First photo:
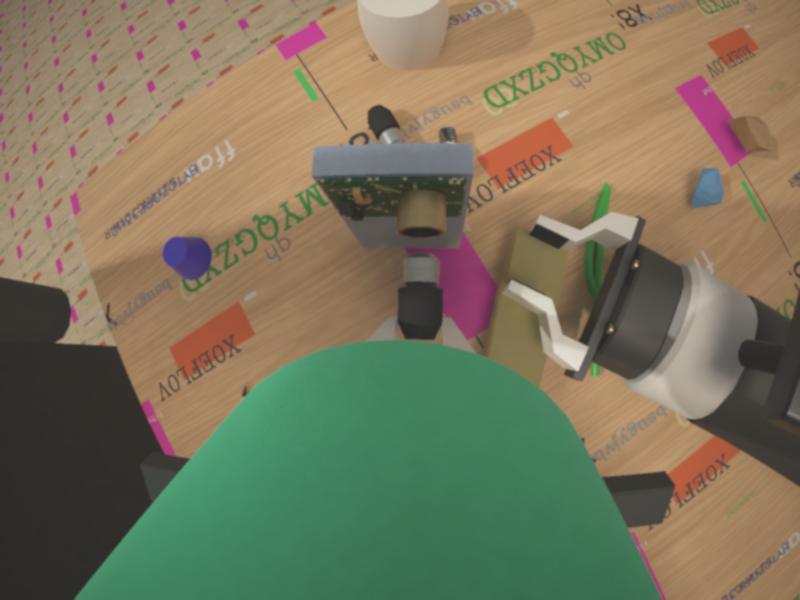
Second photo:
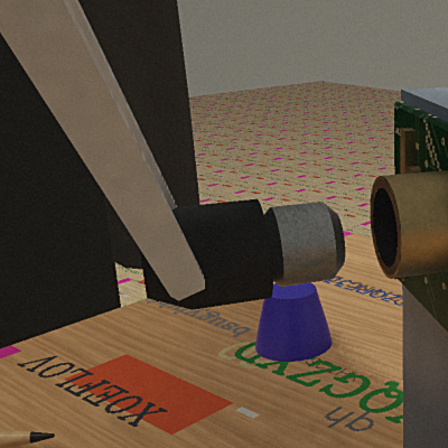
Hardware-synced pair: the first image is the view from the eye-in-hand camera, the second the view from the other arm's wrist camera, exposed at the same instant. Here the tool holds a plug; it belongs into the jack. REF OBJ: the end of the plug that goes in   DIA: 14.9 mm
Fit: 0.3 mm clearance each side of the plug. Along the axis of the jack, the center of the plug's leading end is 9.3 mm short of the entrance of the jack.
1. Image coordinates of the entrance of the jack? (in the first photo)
[421, 232]
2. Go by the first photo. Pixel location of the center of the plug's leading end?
[421, 255]
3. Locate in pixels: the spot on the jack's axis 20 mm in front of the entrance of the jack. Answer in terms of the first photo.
[420, 280]
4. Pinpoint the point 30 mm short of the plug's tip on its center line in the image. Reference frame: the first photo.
[419, 328]
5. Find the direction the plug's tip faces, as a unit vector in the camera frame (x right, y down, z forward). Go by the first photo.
[0.02, -1.00, 0.09]
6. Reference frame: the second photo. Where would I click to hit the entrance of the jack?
[385, 227]
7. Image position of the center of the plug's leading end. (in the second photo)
[338, 239]
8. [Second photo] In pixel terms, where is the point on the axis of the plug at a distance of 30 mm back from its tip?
[170, 260]
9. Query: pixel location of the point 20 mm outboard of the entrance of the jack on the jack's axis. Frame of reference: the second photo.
[280, 238]
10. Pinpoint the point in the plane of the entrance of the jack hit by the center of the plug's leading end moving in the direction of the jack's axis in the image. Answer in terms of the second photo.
[385, 234]
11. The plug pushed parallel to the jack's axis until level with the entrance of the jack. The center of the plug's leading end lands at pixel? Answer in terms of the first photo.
[421, 233]
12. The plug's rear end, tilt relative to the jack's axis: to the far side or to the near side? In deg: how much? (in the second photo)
0°
